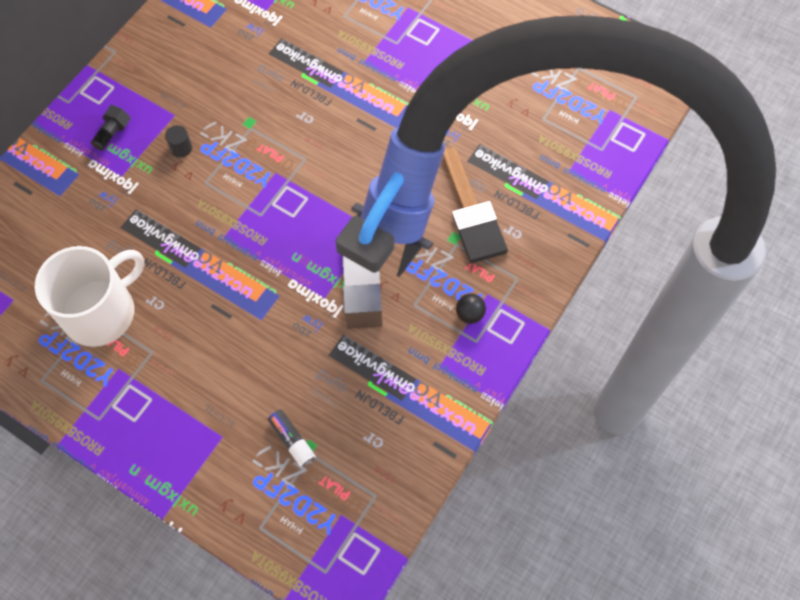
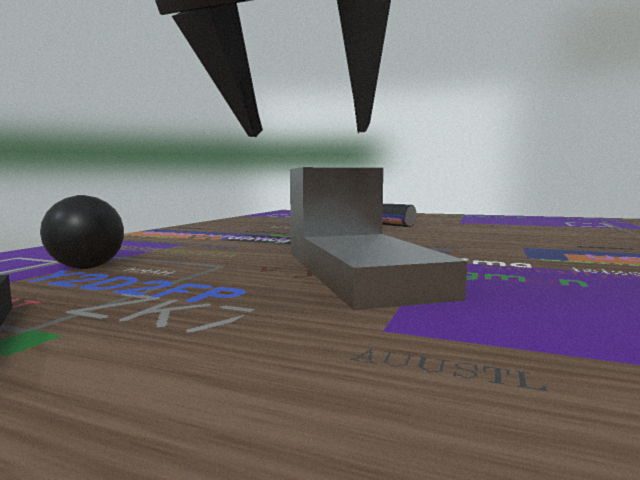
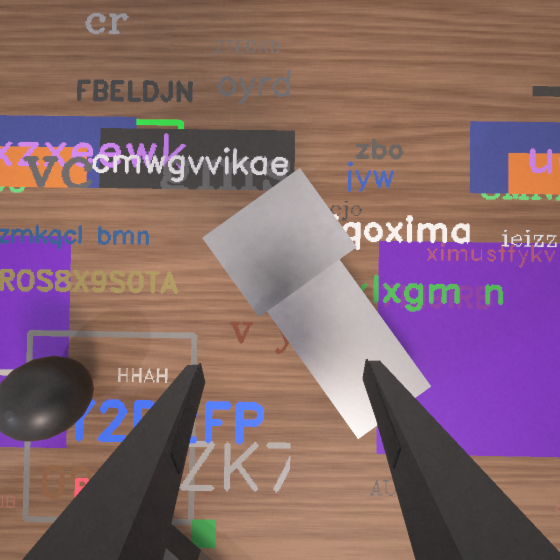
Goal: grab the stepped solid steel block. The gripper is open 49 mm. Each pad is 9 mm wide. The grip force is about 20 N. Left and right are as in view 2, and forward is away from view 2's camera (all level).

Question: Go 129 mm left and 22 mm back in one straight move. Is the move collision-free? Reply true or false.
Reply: true
